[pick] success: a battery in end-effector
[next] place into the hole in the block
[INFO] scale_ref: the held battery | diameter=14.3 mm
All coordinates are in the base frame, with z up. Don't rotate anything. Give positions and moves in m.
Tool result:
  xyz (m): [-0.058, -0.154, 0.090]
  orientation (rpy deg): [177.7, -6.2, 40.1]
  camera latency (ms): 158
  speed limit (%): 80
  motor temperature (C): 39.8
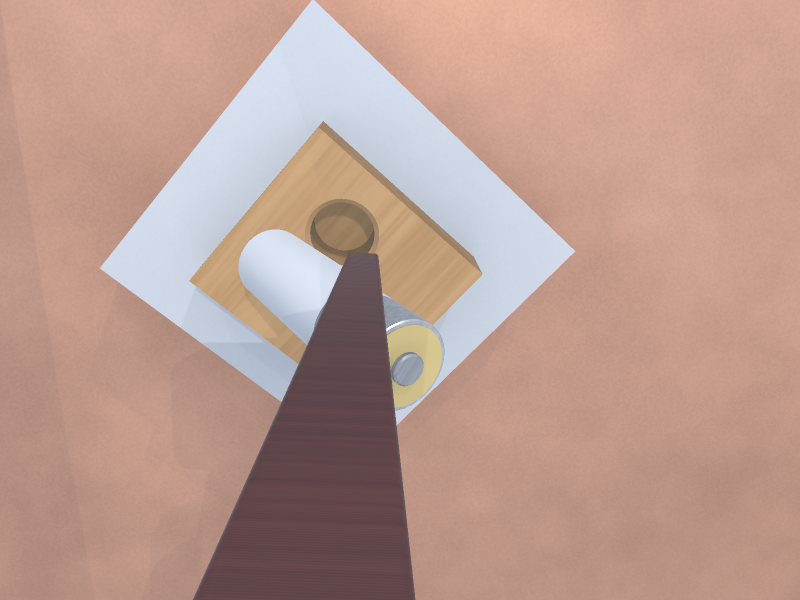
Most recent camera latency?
158 ms
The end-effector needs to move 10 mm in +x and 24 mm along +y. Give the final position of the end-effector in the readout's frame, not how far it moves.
[-0.048, -0.130, 0.090]
